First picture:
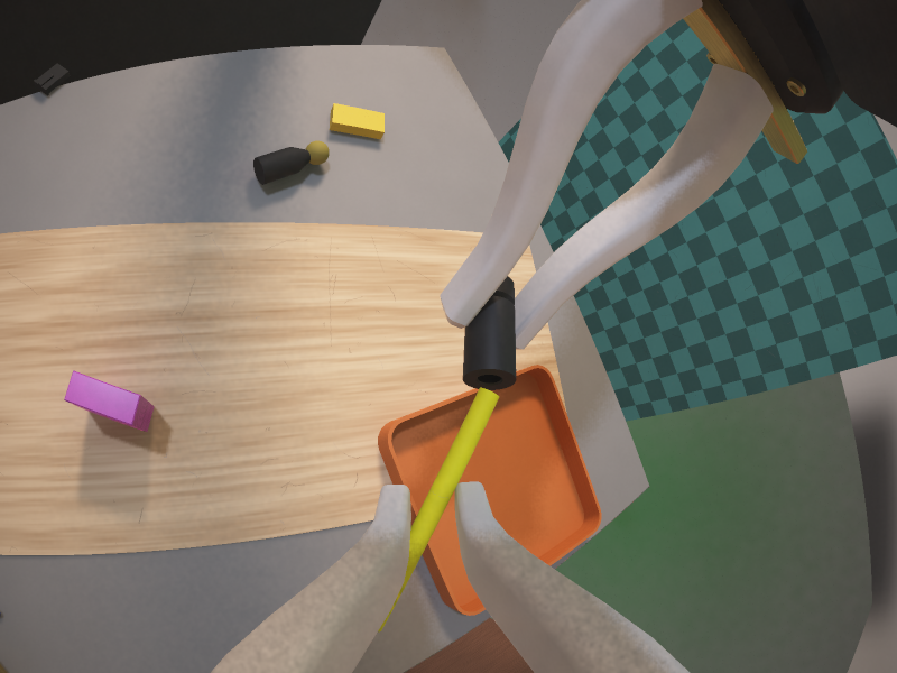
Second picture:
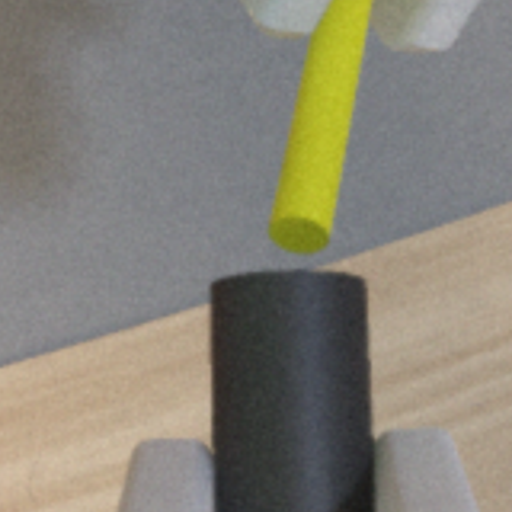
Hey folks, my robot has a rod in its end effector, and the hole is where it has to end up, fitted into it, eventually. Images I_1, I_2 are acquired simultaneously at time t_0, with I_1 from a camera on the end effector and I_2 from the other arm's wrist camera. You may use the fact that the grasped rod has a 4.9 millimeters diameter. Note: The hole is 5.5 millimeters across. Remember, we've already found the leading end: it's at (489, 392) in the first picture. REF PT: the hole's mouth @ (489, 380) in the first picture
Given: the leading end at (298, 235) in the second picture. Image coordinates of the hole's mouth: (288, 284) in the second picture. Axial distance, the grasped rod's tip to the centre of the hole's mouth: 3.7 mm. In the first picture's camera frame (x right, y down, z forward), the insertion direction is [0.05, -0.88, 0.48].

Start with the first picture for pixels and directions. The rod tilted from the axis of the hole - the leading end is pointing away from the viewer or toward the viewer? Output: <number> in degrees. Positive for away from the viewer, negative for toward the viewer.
-11.7
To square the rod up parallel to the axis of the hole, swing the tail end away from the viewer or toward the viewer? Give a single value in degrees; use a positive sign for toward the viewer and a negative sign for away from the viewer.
11.7
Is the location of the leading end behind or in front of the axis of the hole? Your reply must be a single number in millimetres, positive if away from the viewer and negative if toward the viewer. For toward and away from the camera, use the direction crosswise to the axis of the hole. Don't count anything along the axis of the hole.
-1.5
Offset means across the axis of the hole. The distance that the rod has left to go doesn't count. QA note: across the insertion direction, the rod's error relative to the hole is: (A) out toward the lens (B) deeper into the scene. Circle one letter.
A
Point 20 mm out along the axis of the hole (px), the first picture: (487, 465)
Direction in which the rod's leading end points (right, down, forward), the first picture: [0.44, -0.87, 0.23]
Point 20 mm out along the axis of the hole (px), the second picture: (281, 46)
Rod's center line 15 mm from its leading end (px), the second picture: (326, 97)
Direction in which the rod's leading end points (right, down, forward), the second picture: [-0.15, 0.69, -0.71]
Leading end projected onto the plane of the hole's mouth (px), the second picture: (299, 281)
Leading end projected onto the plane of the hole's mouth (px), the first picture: (489, 377)
